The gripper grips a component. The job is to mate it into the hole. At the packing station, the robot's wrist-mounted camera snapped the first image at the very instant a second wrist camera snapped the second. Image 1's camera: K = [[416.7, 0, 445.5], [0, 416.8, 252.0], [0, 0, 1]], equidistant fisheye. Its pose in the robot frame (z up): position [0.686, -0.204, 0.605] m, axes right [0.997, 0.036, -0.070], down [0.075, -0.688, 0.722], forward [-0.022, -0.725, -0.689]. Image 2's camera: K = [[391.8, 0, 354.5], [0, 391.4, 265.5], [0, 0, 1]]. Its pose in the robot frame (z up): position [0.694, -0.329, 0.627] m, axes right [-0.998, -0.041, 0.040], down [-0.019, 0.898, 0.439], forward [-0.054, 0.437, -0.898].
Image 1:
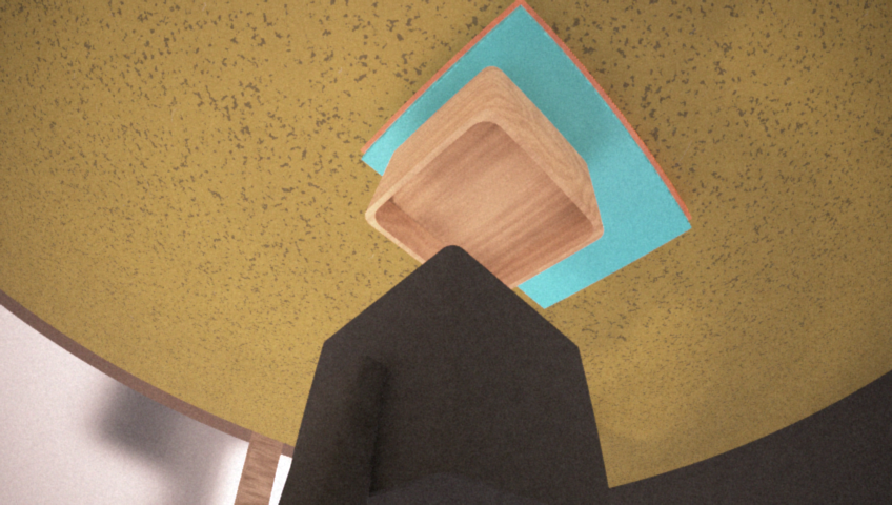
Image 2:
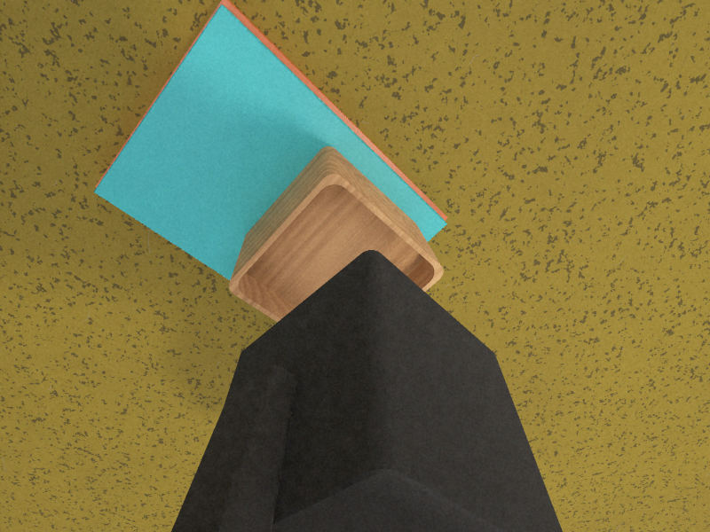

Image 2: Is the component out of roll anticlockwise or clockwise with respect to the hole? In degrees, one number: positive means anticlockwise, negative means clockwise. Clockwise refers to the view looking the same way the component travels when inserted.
-1
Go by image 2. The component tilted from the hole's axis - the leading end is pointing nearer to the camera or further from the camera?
Nearer
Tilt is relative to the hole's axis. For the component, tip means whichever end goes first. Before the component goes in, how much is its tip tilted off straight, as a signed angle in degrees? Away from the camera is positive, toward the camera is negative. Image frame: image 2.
-5°
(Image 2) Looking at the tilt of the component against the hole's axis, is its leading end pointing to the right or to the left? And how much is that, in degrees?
Right, 7 deg
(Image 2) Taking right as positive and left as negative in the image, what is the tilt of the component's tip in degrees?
7°
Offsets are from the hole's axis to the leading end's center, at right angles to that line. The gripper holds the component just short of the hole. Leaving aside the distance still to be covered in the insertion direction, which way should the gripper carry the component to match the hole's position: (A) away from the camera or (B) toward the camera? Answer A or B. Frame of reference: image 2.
A
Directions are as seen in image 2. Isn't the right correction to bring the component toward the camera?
No
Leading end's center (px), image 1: x=451, y=350
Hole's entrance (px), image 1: x=483, y=224
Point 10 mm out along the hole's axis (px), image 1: x=480, y=250
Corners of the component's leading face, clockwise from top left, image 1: x=319, y=344, x=453, y=238, x=582, y=349, x=449, y=417
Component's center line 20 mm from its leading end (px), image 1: x=448, y=439
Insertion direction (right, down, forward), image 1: [0.13, -0.68, 0.72]
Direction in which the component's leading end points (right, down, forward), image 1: [0.03, -0.61, 0.79]
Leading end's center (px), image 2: x=367, y=355
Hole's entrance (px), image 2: x=338, y=279
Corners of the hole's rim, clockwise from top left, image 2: x=333, y=177, x=440, y=272, x=342, y=358, x=232, y=287
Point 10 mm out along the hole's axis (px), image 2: x=340, y=299
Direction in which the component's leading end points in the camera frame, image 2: [0.00, -0.57, 0.82]
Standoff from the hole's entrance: 36.3 mm
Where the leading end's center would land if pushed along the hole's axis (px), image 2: x=351, y=269
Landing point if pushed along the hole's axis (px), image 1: x=467, y=232
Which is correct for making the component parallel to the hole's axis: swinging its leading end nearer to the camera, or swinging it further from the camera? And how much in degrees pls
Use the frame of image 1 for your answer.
Nearer, 6 deg
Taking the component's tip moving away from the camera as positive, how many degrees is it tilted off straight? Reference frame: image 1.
6°
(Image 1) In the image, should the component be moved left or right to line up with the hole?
Right
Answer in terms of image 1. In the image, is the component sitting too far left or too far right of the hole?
Left
